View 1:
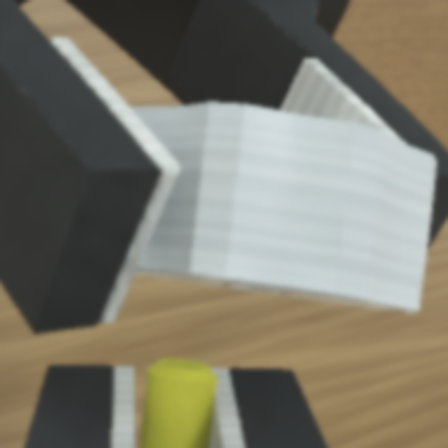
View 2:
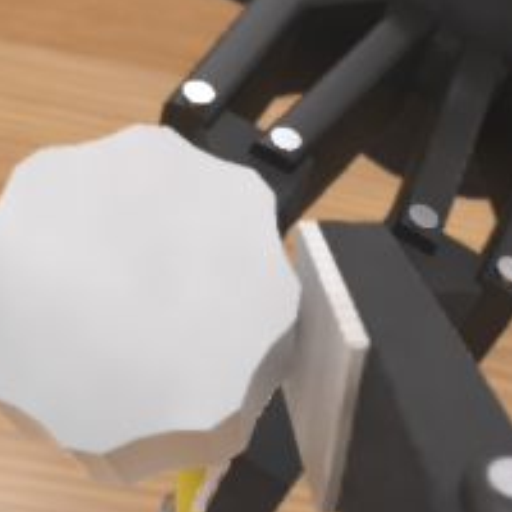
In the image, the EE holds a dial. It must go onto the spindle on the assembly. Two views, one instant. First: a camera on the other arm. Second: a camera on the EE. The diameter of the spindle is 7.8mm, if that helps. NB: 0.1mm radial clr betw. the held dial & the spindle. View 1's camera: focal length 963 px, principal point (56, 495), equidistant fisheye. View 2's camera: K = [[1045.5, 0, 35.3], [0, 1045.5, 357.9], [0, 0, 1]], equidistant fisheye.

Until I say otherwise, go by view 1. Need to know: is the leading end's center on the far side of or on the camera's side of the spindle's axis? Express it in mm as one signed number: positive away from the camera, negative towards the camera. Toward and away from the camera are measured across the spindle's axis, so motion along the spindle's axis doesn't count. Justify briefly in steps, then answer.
View 1: leading end at (257, 289), spindle at (183, 364)
View 2: leading end at (143, 334), spindle at (206, 380)
Let g be the gap along the axis, d the offset away from view 1's camera, and s the offset to the right in view 1
s ≈ 7.1 mm
In view 1 it looks 9.2 mm out along the axis: 0.98 g + 0.2 d - 0.01 s = 9.2
In view 2 it looks 4.9 mm out along the axis: 0.38 g - 0.76 d + 0.53 s = 4.9
Solving: g = 8.9 mm, d = 2.9 mm
Final answer: 2.9
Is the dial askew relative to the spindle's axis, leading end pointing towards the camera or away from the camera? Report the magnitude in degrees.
8° towards
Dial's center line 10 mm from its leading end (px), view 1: (267, 200)
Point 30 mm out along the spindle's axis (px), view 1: (210, 89)
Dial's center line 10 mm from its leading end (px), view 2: (130, 303)
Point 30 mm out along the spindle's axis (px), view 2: (212, 260)
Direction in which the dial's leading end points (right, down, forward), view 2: [0.23, 0.31, 0.92]
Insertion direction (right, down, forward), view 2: [0.13, 0.40, 0.91]
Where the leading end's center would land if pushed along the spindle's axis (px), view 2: (145, 365)
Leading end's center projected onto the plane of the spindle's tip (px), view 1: (247, 366)
